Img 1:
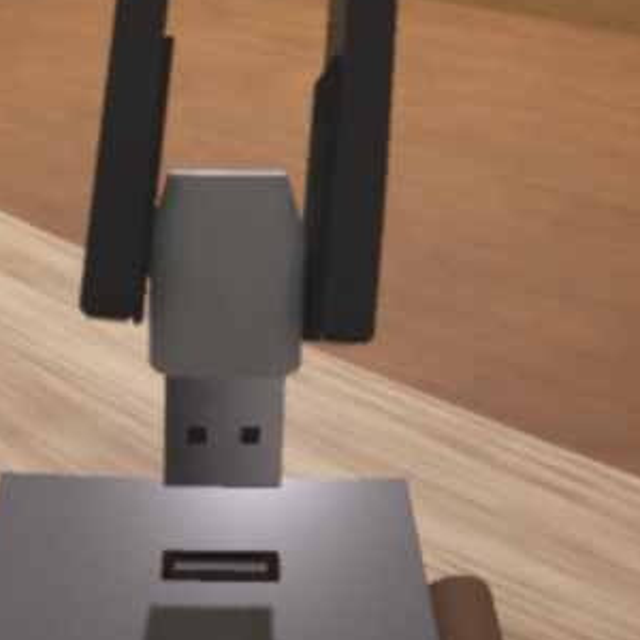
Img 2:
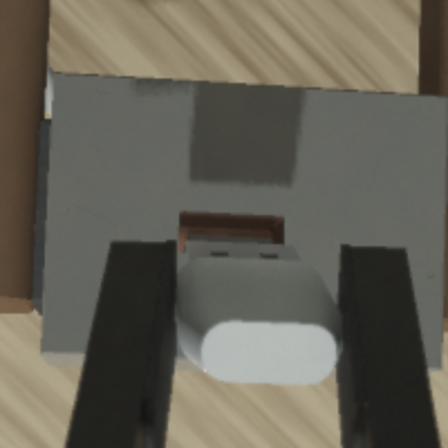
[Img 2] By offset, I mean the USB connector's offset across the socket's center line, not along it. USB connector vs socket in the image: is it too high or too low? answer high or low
low
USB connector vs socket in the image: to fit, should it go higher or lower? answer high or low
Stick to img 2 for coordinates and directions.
high
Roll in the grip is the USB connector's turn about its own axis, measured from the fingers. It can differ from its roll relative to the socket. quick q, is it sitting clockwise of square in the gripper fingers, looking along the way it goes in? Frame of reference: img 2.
yes
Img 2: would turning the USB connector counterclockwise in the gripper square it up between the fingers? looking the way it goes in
yes
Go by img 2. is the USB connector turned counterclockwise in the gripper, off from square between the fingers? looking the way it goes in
no
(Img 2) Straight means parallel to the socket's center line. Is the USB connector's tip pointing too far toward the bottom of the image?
No
